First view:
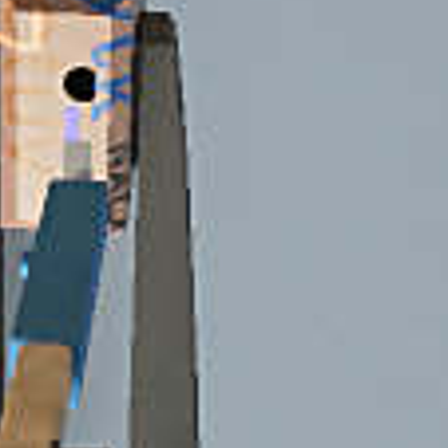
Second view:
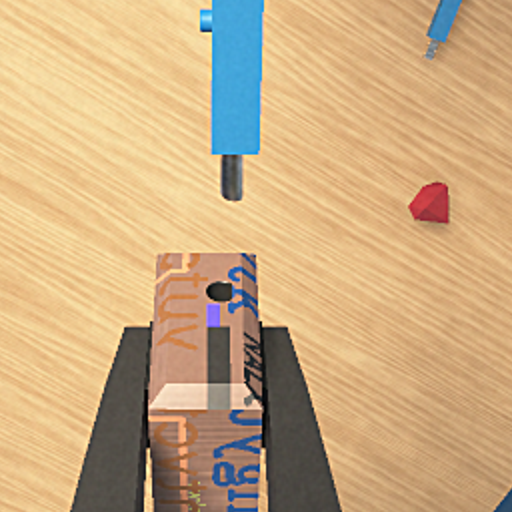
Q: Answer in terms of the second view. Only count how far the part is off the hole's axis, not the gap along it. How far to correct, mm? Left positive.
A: 1.5 mm
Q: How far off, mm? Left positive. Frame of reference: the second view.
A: -1.5 mm
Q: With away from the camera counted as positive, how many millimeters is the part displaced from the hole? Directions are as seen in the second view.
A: -2.7 mm
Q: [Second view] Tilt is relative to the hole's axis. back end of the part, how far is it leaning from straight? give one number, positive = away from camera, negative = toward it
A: +8°
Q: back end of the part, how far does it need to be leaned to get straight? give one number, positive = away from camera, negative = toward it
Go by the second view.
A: -8°
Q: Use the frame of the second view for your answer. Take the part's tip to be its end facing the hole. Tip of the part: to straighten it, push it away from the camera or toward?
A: Away
